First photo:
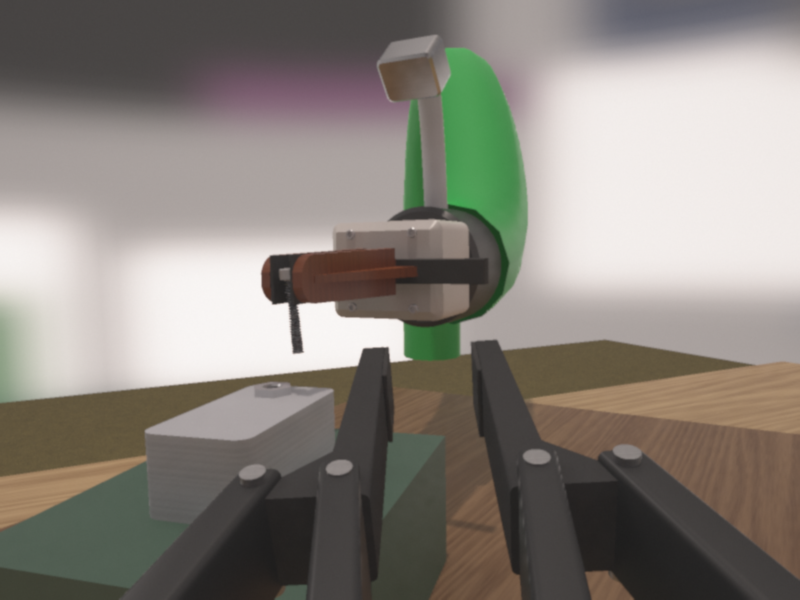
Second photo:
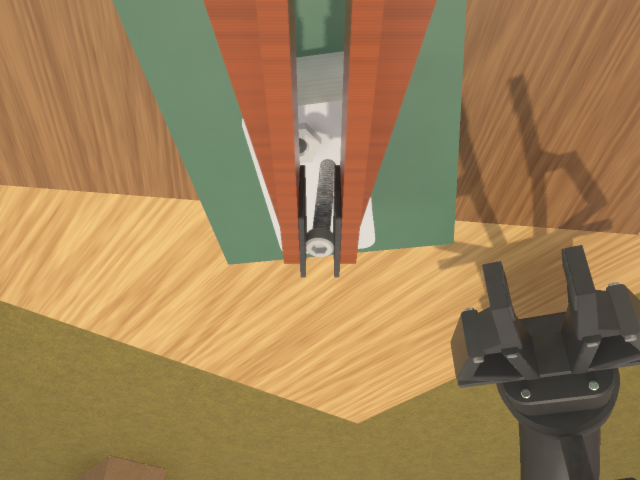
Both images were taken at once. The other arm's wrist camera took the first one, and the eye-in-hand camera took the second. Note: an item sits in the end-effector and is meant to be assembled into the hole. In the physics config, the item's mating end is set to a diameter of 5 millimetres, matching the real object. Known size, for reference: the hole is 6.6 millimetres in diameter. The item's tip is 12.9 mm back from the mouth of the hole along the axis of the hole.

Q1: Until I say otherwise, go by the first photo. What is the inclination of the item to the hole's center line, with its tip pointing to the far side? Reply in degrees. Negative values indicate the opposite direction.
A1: -2.3
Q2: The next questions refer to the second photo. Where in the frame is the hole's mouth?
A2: (296, 147)
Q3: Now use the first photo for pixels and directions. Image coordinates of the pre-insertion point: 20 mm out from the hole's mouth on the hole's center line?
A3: (270, 335)
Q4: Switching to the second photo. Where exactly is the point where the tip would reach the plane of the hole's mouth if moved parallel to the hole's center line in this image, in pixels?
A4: (327, 137)
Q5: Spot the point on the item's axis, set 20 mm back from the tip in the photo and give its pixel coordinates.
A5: (323, 213)
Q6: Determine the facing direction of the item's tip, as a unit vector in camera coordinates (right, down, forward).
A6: [0.08, -0.76, 0.64]
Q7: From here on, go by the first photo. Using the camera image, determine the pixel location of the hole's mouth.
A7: (272, 386)
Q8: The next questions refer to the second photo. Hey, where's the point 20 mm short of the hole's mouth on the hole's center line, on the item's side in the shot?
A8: (295, 190)
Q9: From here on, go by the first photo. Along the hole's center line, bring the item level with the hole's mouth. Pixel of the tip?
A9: (299, 385)
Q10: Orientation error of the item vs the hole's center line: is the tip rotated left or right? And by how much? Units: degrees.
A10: 4.0° right
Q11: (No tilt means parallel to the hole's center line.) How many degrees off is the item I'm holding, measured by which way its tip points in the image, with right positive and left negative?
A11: 4.0°
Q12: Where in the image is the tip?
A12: (298, 353)
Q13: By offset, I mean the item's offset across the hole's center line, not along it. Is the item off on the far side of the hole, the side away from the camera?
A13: No
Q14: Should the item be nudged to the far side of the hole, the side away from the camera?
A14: Yes
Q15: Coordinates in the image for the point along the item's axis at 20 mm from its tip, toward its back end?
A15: (292, 302)
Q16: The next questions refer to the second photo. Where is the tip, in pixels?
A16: (328, 164)
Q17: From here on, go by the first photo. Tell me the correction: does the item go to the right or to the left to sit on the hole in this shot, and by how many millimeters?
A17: To the left, 10.4 millimeters
